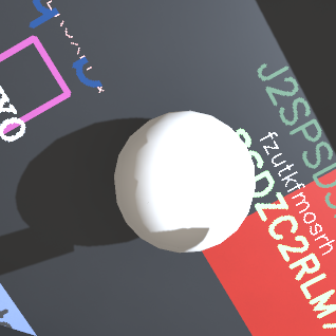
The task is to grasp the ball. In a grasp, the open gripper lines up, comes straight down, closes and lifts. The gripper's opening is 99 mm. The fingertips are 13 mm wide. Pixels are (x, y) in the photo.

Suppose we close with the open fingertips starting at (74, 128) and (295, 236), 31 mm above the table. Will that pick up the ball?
Yes.
